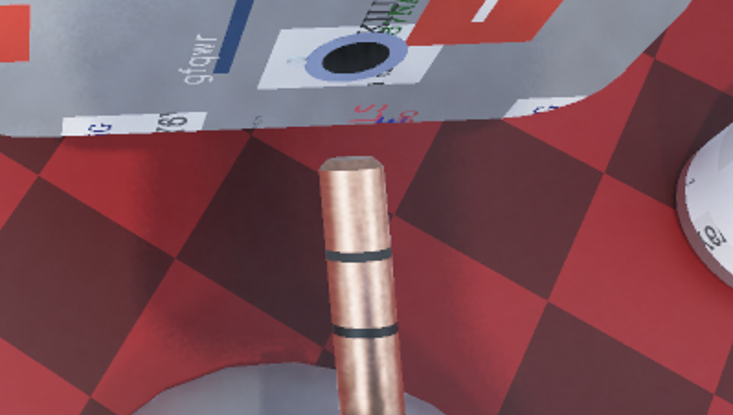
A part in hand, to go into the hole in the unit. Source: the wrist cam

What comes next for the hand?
Swing the part's rear end 7 degrees right and 27 degrees towards the camera, pivoting on its leading end. Shift the part 0.0026 m right and 0.0012 m away from the camera. Then guide it straight in.
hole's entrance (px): (355, 57)
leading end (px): (350, 158)
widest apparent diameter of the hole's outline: 69 px
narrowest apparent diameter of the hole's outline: 30 px
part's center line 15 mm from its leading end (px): (363, 306)
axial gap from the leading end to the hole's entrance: 0.0117 m
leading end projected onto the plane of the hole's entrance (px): (329, 57)
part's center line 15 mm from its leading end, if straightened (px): (380, 302)
